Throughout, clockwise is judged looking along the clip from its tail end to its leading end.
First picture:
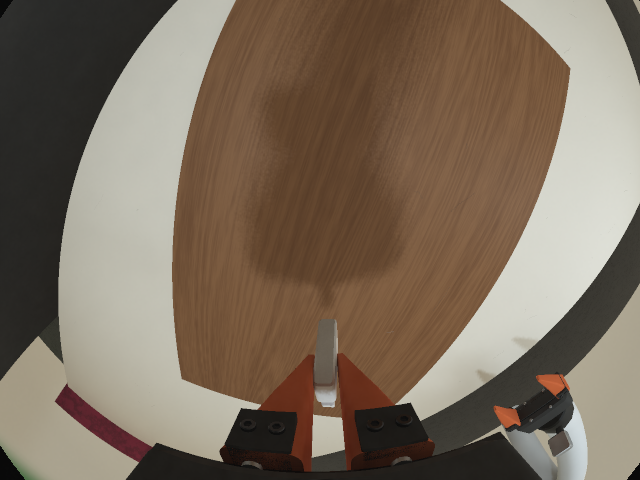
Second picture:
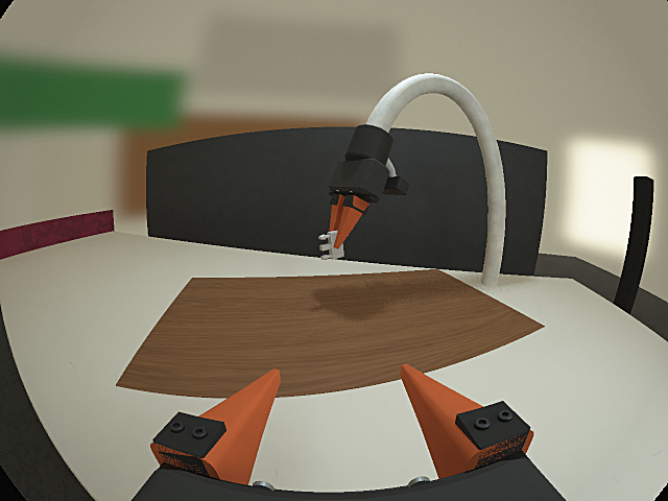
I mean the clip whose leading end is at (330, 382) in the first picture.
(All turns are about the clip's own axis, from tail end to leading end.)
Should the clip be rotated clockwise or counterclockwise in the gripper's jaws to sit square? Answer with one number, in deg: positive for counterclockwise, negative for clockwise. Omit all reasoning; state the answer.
5

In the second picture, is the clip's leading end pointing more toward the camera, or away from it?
Toward
